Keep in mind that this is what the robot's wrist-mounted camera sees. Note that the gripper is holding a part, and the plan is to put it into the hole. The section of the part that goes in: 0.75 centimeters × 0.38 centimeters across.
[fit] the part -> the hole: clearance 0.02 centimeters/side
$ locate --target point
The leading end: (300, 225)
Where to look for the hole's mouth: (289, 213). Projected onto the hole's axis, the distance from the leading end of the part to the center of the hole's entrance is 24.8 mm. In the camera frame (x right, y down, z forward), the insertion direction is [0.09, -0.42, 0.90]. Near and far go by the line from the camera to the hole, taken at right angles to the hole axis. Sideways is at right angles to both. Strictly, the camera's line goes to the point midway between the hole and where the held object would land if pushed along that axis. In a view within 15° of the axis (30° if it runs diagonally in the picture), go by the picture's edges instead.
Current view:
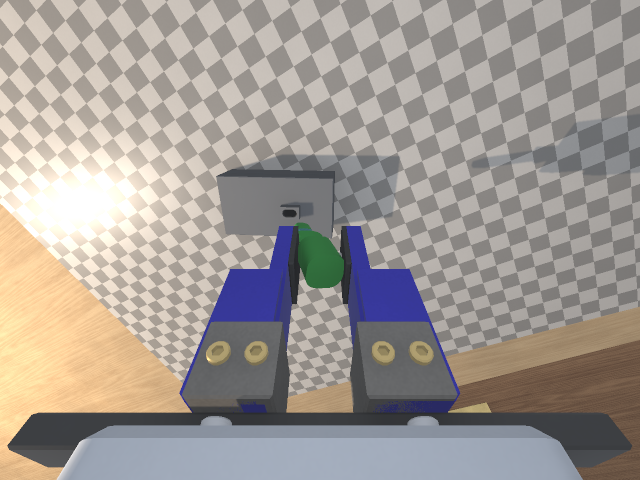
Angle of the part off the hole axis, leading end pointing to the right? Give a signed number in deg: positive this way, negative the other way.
-19

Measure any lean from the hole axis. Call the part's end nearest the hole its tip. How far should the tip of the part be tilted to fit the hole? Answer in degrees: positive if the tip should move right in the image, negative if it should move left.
+19°

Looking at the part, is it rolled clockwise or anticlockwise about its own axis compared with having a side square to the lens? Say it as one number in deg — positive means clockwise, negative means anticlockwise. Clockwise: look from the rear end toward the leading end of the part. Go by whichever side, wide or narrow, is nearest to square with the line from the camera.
+33

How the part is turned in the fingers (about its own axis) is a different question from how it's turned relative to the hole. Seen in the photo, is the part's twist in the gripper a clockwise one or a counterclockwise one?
It's a clockwise twist.

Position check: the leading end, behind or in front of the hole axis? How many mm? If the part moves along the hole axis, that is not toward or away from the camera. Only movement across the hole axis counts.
7.8 mm in front

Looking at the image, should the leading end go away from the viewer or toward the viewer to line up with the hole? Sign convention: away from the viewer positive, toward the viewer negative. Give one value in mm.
+7.8

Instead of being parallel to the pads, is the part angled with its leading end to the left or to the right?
left

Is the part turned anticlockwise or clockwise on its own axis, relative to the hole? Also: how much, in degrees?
10° clockwise

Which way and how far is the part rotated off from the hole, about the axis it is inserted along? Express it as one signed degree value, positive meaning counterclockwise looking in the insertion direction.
-10°
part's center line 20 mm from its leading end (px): (310, 244)
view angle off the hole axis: 23°
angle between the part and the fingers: 18°
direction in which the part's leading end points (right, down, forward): [-0.27, -0.44, 0.86]
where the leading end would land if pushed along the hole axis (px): (307, 208)
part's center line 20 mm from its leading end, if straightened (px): (292, 243)
